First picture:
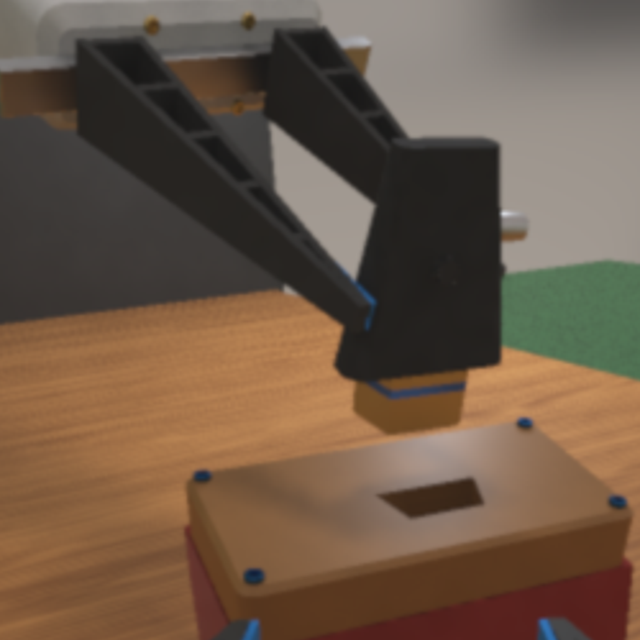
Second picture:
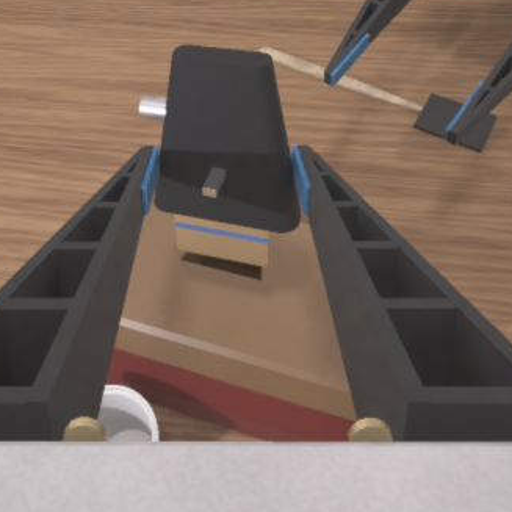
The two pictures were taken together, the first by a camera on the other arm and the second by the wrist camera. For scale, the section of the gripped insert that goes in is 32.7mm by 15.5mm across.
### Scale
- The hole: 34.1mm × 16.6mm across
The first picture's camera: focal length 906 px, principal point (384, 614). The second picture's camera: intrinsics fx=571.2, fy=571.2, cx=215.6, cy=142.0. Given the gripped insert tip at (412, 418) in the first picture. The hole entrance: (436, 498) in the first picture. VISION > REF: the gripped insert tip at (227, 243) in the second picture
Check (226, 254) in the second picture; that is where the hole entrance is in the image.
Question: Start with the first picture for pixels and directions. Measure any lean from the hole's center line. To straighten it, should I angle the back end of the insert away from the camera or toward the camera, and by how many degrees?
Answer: Away from the camera, 2 degrees

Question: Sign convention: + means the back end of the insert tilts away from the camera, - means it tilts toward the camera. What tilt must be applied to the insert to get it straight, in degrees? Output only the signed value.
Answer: +2

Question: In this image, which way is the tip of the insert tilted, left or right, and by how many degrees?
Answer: Left, 4 degrees

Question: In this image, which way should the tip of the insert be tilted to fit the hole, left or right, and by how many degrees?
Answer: Right, 4 degrees

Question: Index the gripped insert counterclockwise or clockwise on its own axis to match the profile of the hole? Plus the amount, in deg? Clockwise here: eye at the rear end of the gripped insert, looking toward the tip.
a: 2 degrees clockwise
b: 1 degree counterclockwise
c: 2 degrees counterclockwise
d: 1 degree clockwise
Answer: a

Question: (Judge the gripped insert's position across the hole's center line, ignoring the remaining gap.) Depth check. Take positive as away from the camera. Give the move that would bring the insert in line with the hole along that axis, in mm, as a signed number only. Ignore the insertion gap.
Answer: -8.6

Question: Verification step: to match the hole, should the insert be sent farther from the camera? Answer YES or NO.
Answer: NO
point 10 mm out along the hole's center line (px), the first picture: (438, 469)
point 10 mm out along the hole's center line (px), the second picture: (226, 237)
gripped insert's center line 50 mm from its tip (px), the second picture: (223, 130)
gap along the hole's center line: 21.8 mm
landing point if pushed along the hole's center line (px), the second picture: (228, 279)
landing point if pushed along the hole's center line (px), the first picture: (408, 482)

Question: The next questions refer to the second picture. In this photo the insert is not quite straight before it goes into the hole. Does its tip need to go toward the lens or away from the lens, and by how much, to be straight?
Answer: Away from the lens, 4°

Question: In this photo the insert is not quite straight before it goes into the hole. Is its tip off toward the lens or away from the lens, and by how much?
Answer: Toward the lens, 4°
